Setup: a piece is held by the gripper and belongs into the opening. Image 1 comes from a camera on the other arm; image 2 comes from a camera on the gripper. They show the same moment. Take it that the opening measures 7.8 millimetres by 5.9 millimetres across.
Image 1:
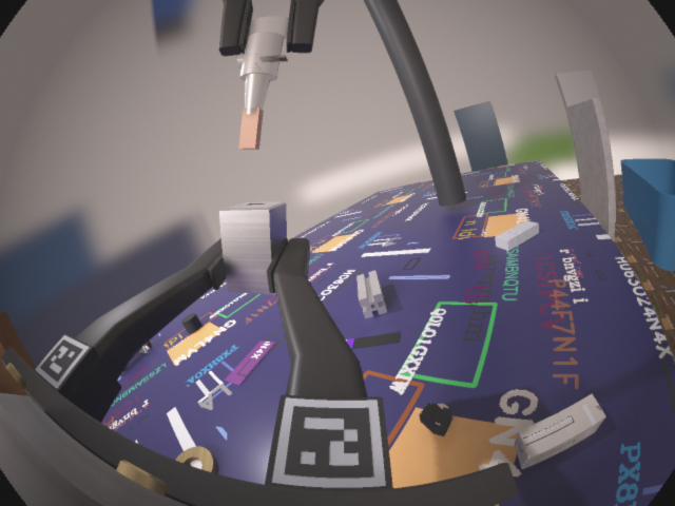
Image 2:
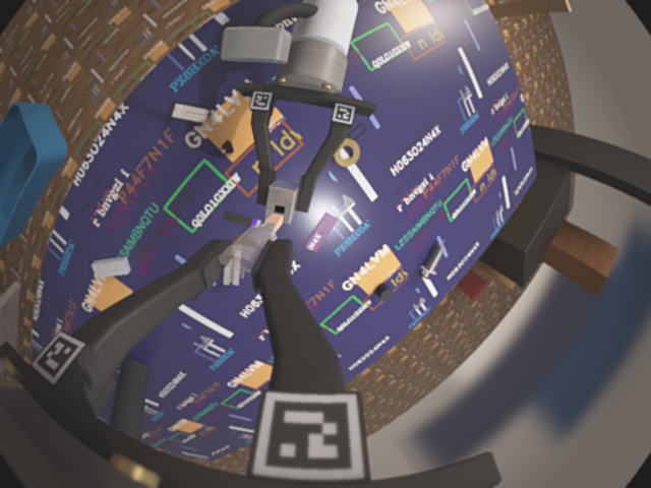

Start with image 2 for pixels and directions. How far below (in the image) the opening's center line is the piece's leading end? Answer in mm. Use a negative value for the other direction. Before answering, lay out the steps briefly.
Leading end at (277,218), opening at (279,209)
Gap along the axis ≈ 23.4 mm
Pushed straight in, it lands at (283,209)
Its miss has a component of 0.2 px up in the image
Scale that way ≈ 1.3 px/mm
Offset = 0.2 / 1.3 = 0.2 mm
Final answer: -0.2

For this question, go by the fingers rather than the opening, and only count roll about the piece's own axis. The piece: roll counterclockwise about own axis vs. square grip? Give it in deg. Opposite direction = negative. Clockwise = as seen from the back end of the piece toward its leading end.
-12

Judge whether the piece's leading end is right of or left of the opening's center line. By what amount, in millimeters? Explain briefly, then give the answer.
Leading end at (277,218), opening at (279,209)
Gap along the axis ≈ 23.4 mm
Pushed straight in, it lands at (283,209)
Its miss has a component of 3.5 px right
Scale that way ≈ 1.32 px/mm
Offset = 3.5 / 1.32 = 2.7 mm
Final answer: Right, 2.7 mm
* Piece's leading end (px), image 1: (249,149)
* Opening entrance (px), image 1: (255,204)
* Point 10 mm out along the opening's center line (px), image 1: (255,180)
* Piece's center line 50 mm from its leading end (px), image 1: (264,44)
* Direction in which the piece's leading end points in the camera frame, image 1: [-0.09, 0.96, 0.28]
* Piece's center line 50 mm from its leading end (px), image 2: (250,249)
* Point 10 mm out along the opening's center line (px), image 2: (277,213)
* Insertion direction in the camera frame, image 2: [0.00, -0.40, 0.92]
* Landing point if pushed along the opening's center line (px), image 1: (249,204)

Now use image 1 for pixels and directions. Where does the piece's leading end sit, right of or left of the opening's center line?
Left

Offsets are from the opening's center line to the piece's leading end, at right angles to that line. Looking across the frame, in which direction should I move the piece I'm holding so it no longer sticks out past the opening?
To the right.

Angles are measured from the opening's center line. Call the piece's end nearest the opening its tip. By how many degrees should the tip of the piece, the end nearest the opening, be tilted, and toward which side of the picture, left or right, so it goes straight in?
4° to the right
